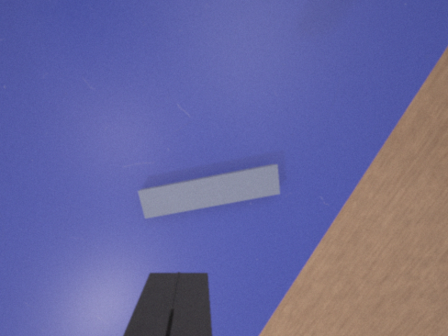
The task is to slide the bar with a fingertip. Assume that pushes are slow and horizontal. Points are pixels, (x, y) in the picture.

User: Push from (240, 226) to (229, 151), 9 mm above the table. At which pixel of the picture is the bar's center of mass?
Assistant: (208, 191)

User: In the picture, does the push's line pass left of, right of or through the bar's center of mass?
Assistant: Right of it

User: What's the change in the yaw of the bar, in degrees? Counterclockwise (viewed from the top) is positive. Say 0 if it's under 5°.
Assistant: 40
